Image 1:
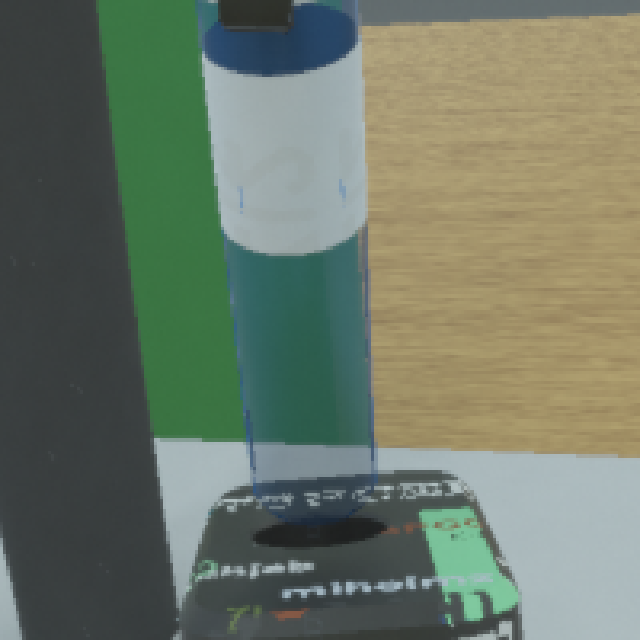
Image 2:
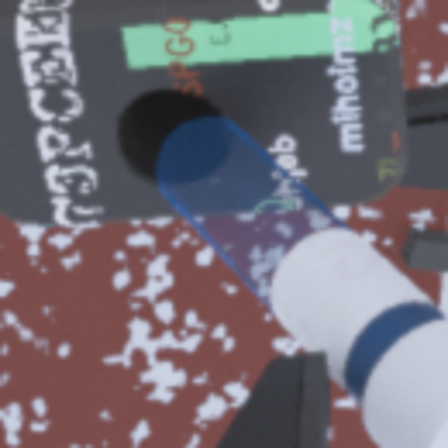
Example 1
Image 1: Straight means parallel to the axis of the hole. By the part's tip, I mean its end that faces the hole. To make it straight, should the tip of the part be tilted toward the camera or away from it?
The tip should be tilted 29° toward the camera.

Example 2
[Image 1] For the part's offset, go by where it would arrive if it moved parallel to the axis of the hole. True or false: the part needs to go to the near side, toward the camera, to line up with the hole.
False

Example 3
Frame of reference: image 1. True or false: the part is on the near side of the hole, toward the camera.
True
